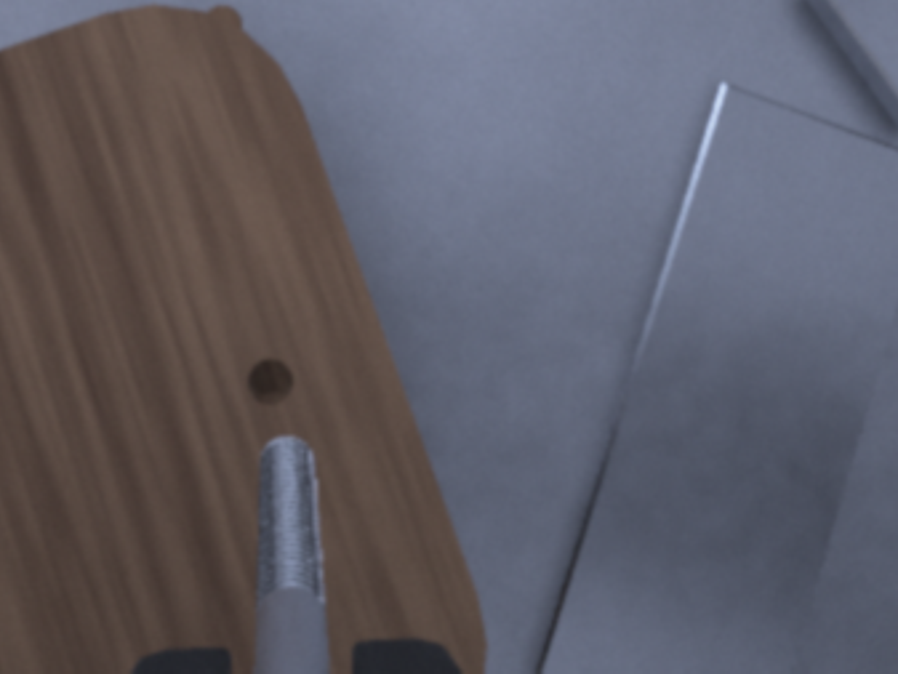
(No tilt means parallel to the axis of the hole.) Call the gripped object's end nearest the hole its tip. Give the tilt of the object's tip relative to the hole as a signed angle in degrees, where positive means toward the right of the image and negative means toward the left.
+3°
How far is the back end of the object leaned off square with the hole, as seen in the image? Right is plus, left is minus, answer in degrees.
-3°
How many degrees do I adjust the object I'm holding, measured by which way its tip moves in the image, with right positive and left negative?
-3°
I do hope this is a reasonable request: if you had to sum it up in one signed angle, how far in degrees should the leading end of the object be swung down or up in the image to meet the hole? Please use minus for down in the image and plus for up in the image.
-11°
